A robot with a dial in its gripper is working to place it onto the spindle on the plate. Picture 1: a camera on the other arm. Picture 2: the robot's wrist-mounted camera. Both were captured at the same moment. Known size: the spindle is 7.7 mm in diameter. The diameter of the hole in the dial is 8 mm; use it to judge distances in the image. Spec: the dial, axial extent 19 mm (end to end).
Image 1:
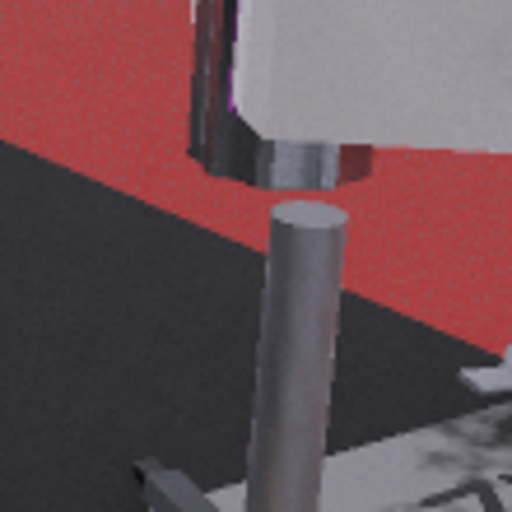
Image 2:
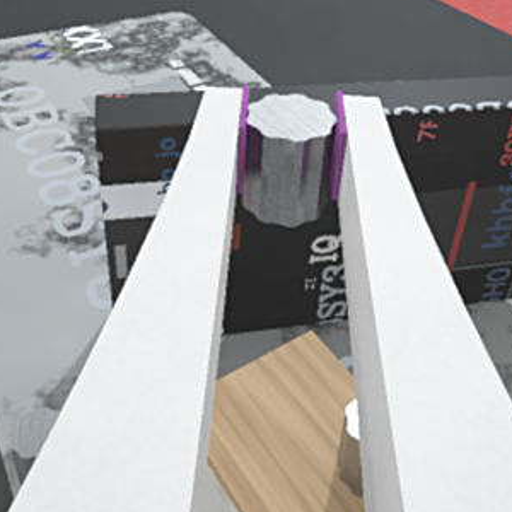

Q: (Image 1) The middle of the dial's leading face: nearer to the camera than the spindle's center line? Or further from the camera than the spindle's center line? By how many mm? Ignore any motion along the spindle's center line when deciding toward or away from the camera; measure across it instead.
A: nearer, 26.8 mm
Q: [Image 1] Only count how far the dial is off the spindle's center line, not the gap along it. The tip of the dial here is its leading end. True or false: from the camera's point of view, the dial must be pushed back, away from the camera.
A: True
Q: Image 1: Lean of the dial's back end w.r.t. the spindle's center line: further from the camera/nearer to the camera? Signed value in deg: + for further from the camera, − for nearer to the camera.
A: 0
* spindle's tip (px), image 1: (309, 214)
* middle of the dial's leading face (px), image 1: (280, 161)
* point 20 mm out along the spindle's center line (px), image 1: (328, 17)
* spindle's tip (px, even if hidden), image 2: (411, 292)
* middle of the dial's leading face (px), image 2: (284, 200)
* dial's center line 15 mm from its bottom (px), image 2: (290, 134)
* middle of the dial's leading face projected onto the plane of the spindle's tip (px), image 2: (280, 254)
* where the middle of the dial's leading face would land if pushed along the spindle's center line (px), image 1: (267, 311)
